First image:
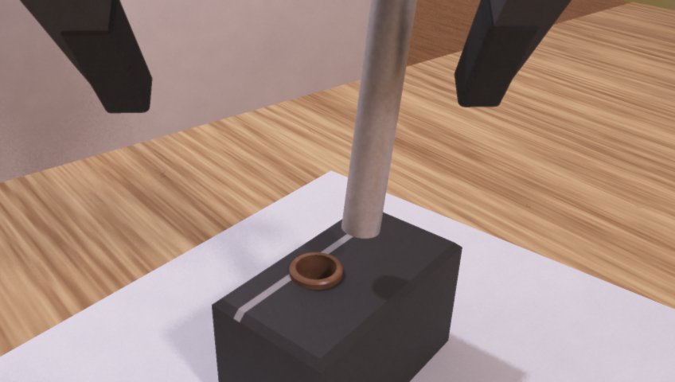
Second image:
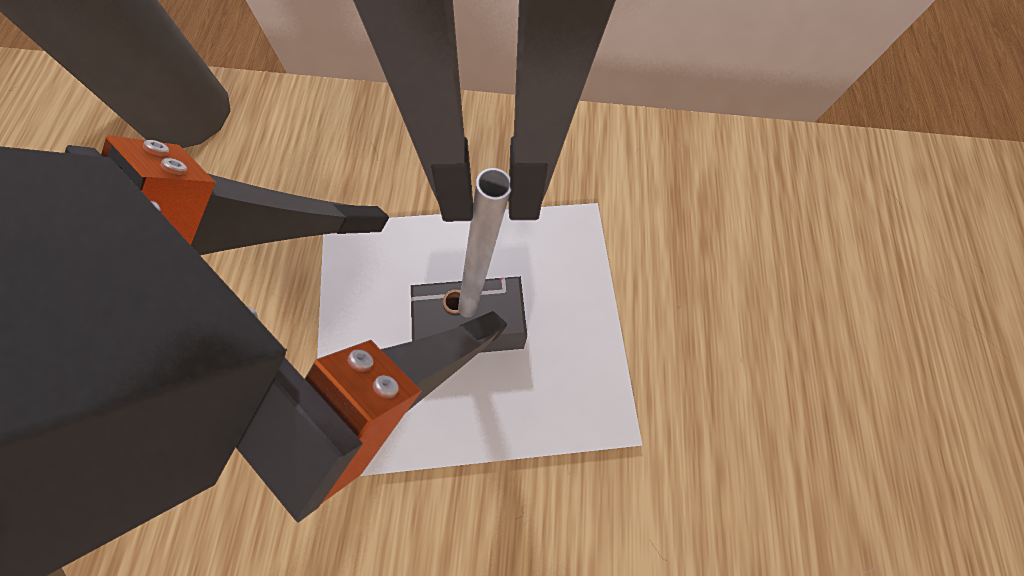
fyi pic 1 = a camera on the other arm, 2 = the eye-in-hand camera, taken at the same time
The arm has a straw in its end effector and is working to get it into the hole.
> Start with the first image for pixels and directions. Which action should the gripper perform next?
Tilt the straw's top 5° left and 5° toward the camera, pivoting on its bottom. Shift the straw 10.2 mm left. Then slide it straight in.
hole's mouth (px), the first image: [316, 266]
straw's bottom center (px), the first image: [360, 228]
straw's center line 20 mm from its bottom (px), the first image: [372, 148]
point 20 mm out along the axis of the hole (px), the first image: [317, 195]
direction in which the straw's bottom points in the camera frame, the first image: [-0.11, 0.90, 0.42]
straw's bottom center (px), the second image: [467, 308]
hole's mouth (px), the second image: [455, 300]
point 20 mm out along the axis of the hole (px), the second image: [451, 288]
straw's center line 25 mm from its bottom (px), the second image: [470, 292]
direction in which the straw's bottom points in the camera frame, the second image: [-0.15, 0.34, 0.93]
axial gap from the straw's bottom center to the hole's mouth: 11.2 mm
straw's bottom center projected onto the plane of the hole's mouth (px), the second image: [468, 314]
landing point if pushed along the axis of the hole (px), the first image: [358, 267]
